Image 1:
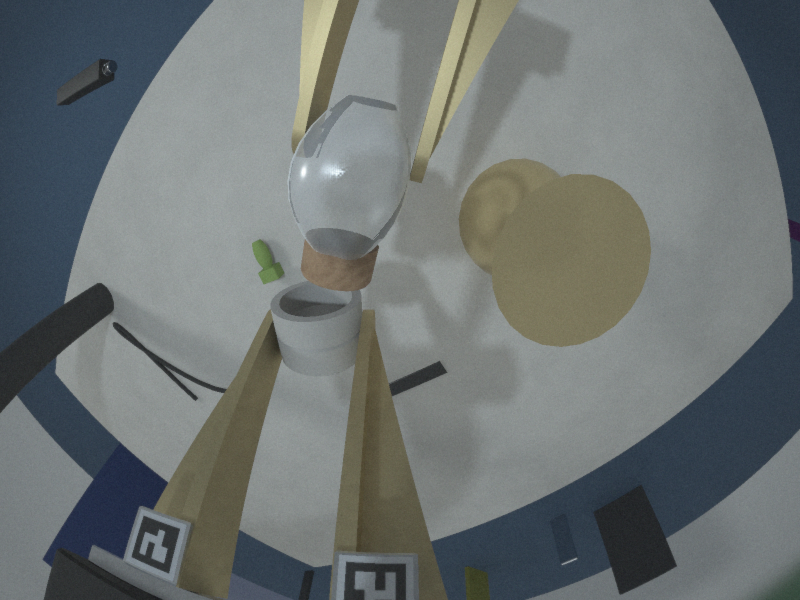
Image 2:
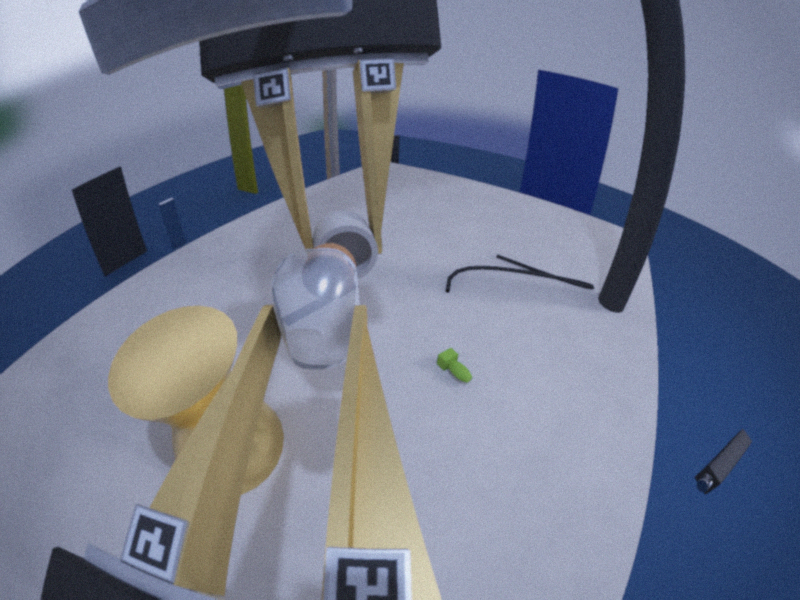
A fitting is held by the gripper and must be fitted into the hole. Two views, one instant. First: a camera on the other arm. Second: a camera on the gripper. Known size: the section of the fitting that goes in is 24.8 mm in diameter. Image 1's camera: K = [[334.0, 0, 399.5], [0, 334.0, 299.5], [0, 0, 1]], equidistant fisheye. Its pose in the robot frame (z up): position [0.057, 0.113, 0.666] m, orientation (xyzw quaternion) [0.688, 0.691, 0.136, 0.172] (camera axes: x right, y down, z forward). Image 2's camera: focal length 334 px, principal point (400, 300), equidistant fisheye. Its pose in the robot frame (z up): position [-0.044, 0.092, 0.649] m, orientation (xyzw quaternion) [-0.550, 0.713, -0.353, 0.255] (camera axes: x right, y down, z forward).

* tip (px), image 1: (335, 275)
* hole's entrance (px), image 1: (315, 298)
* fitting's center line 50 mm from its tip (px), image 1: (367, 128)
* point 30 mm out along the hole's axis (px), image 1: (306, 217)
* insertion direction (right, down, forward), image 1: [0.01, 0.89, 0.46]
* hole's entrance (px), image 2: (346, 255)
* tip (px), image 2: (331, 264)
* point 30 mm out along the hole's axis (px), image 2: (355, 285)
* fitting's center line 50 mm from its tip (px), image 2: (312, 334)
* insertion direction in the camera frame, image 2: [-0.27, -0.57, 0.78]
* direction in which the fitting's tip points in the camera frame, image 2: [-0.02, -0.62, 0.79]
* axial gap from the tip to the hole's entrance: 10 mm
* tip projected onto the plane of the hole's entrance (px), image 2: (329, 255)
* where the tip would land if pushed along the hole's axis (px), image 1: (338, 300)
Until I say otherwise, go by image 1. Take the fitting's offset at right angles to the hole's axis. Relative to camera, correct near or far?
Far
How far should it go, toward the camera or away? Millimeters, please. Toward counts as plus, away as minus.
-4 mm
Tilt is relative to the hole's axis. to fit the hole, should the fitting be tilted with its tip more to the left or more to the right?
right
